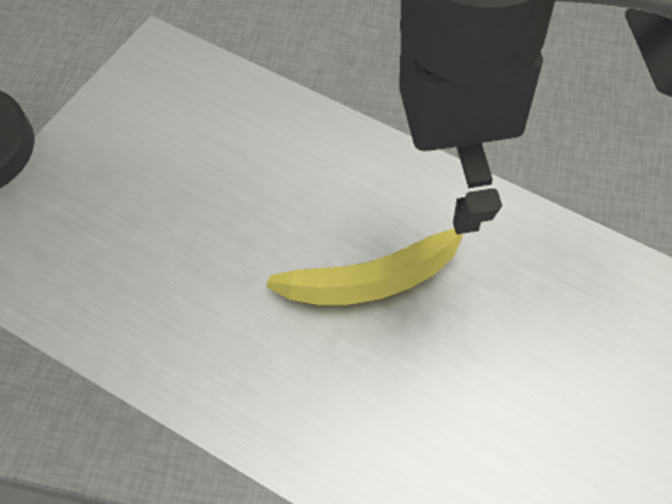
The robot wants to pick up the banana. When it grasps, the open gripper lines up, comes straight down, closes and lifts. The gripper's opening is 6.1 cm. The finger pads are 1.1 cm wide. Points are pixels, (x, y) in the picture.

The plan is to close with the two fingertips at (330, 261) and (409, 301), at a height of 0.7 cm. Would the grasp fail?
No.
